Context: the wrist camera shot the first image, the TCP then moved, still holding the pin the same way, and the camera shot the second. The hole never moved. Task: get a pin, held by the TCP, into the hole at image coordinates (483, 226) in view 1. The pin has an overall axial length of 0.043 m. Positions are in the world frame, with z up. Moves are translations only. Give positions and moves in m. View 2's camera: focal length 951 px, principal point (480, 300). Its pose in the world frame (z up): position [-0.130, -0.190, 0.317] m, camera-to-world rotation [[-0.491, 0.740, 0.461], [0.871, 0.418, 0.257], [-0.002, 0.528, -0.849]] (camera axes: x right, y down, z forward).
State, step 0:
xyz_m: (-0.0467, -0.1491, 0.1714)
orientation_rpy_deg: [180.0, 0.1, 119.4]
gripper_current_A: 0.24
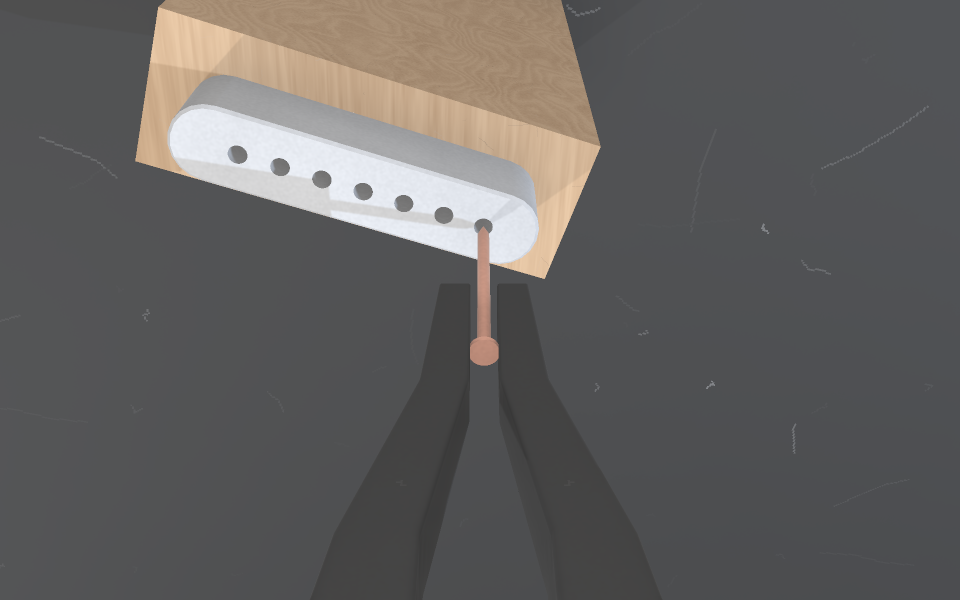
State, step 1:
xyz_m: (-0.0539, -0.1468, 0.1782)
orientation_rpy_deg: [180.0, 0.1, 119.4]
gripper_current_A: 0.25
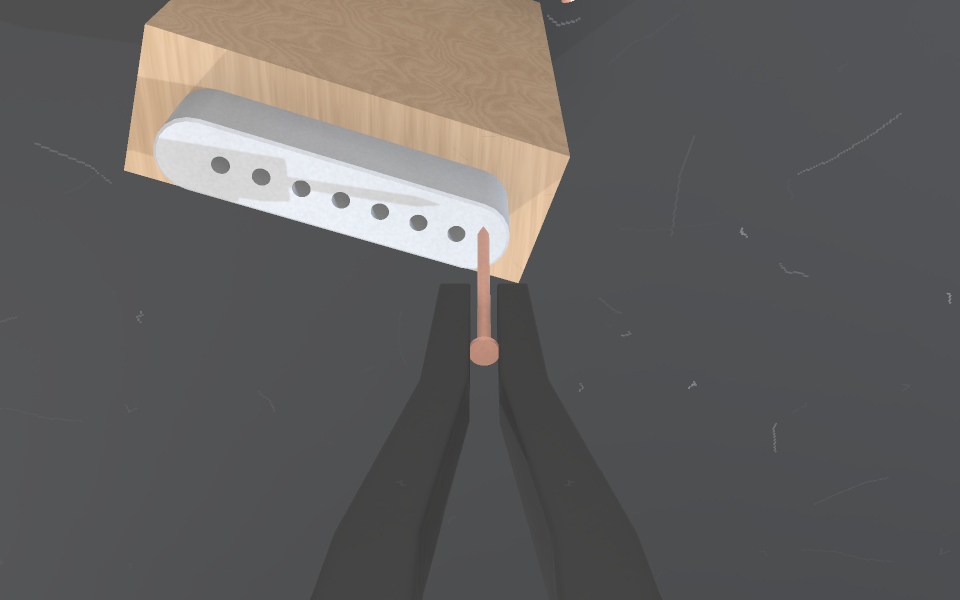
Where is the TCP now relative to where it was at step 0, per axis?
(-0.0072, 0.0023, 0.0068)

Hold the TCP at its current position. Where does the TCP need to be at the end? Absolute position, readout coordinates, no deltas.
(-0.0539, -0.1468, 0.1782)
